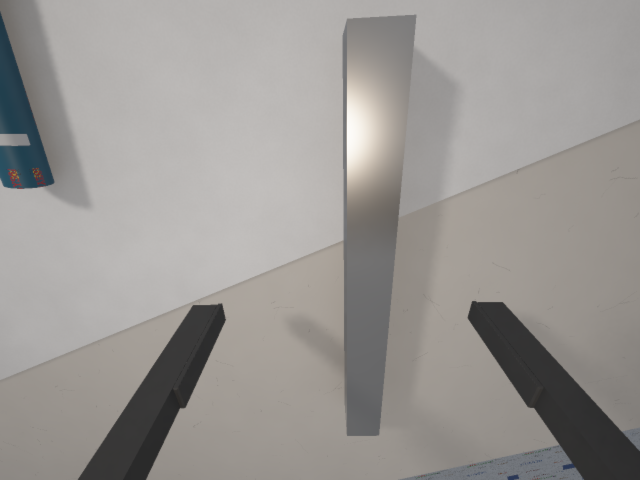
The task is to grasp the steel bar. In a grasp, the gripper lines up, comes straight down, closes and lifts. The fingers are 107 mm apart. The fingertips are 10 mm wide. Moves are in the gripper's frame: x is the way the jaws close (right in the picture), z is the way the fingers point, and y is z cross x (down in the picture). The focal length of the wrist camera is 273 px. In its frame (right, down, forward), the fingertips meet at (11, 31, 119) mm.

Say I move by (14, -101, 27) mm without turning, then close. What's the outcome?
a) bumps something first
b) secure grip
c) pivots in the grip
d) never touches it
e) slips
c

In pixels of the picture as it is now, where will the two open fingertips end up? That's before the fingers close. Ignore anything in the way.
(237, 47) and (533, 38)

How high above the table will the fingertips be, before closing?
4 mm

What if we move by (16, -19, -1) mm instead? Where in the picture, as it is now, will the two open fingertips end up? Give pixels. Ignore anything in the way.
(254, 276) and (521, 273)
